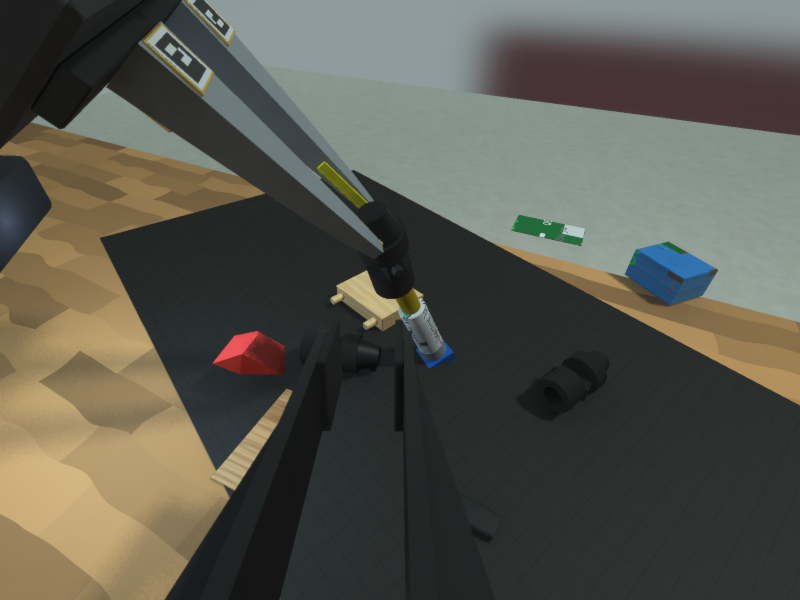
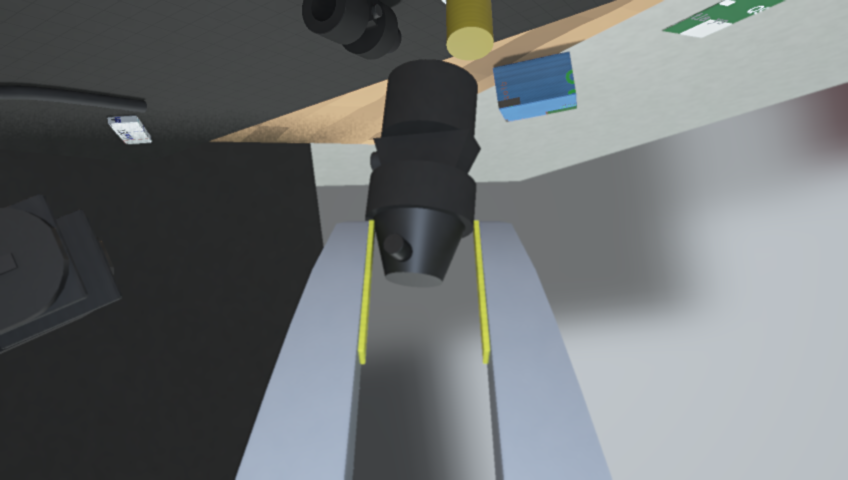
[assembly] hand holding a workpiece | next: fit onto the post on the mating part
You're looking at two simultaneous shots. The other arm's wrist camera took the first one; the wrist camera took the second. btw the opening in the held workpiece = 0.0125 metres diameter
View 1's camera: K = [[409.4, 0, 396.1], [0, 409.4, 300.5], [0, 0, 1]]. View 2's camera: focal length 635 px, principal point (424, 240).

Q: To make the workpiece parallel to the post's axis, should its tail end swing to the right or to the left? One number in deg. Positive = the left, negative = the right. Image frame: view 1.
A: 7

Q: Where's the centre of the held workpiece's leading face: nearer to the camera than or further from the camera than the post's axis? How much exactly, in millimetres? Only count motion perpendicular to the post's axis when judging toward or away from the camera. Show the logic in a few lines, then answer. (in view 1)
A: View 1: leading end at (394, 282), post at (400, 285)
View 2: leading end at (432, 85), post at (470, 44)
Let g be the gap along the axis, d the offset away from view 1's camera, and s the offset to the right in view 1
s ≈ -2.0 mm
In view 1 it looks 3.0 mm out along the axis: 0.72 g + 0.69 d = 3.0
In view 2 it looks -9.7 mm across the axis (right is positive): 0.99 d + 0.11 s = -9.7
Solving: g = 13.3 mm, d = -9.6 mm
=> nearer, 9.6 mm

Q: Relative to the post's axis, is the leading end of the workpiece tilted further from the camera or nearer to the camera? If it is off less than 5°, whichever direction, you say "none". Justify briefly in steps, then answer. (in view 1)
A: Leading end at (394, 282)
50 mm back along its center line: (371, 211)
If it were straight, that would be at (355, 210)
The difference has a component of 7.2 px nearer to the camera
At about 1.25 px/mm, that's 7.2 / 1.25 = 5.8 mm
Its tail end leans asin(5.8 / 50) = 7° that way, so its leading end points further from the camera
=> further
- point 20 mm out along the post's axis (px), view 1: (387, 261)
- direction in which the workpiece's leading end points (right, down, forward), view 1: [0.19, 0.59, 0.79]
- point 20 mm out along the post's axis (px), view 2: (472, 106)
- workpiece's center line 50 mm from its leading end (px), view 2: (413, 279)
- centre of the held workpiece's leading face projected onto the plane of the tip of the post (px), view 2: (432, 44)
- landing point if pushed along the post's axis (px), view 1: (402, 297)
